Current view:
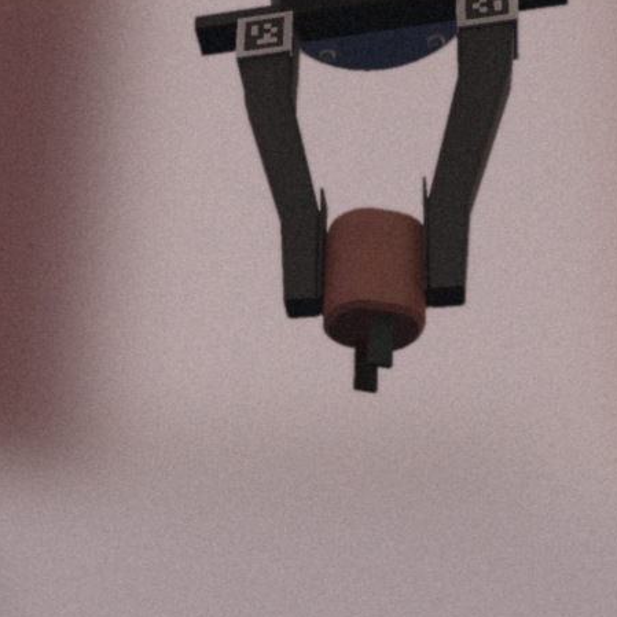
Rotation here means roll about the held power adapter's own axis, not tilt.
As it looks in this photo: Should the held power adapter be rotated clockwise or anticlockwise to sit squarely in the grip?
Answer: anticlockwise

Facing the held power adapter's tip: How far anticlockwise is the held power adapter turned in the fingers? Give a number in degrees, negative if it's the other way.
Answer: -23
